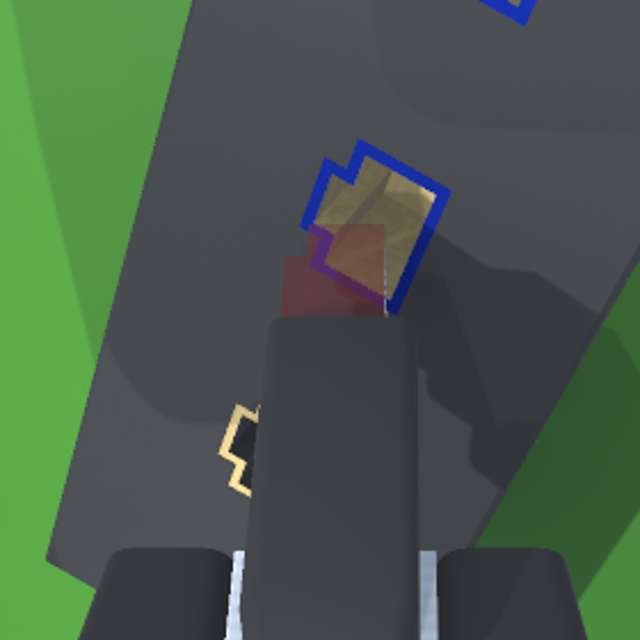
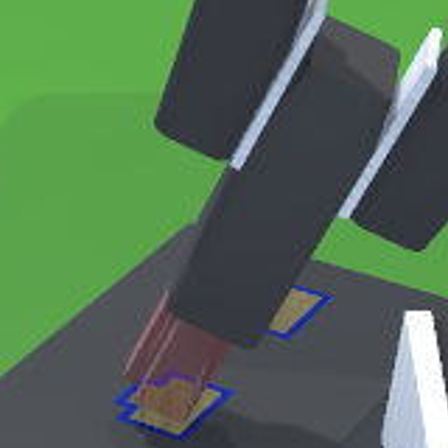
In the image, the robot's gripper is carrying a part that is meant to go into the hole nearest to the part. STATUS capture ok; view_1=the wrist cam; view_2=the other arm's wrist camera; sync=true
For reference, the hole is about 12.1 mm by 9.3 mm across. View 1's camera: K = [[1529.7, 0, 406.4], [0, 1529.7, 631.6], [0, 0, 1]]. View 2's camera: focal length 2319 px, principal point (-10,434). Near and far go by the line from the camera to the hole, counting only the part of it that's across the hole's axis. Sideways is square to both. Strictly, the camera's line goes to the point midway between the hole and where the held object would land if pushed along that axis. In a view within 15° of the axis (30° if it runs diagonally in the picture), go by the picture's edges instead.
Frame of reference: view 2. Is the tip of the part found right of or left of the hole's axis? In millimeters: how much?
Left, 1 mm
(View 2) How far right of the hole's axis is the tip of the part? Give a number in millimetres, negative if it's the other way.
-1
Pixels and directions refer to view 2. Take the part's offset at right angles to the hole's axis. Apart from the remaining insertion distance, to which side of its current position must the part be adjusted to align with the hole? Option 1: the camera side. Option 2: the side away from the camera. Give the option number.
2
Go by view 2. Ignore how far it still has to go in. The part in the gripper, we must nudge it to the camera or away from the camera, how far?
Away from the camera, 3 mm.
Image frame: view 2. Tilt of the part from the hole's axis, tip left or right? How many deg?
Left, 20 deg
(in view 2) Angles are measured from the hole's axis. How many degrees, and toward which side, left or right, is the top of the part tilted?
20 degrees, right
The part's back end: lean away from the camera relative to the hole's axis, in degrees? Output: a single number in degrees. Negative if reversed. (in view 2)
-8
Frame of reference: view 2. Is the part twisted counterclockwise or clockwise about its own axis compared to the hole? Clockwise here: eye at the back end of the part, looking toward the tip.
Counterclockwise
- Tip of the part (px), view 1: (349,279)
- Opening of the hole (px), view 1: (378,229)
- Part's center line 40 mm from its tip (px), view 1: (335,608)
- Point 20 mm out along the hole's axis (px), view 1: (287,340)
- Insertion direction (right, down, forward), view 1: [0.36, -0.63, 0.69]
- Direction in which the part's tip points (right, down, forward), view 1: [0.00, -0.75, 0.67]
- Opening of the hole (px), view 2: (175,405)
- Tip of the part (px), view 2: (166,387)
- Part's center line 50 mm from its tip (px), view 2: (349,69)
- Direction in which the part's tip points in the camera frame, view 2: [-0.36, 0.69, 0.63]
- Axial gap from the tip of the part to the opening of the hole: 4 mm
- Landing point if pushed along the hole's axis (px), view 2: (163,416)
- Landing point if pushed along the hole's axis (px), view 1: (366,257)
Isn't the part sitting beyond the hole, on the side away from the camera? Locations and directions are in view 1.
Yes
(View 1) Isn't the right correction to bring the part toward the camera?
Yes
